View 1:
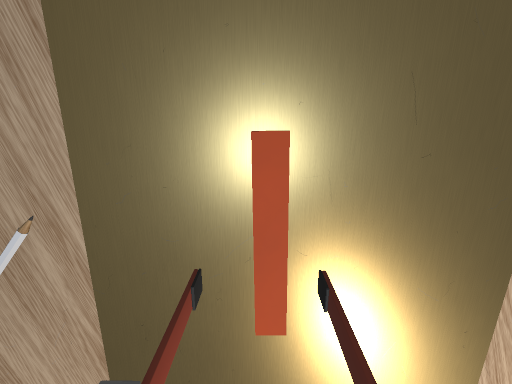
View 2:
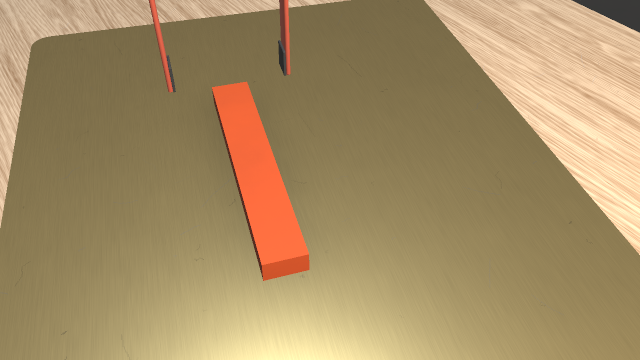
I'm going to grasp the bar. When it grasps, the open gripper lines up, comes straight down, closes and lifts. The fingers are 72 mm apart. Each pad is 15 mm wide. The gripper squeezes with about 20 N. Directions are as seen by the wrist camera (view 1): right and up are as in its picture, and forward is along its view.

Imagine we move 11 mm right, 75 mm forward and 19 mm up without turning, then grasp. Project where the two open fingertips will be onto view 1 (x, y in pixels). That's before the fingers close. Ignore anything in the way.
[231, 230] and [309, 231]

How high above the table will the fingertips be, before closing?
5 mm

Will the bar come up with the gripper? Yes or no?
Yes
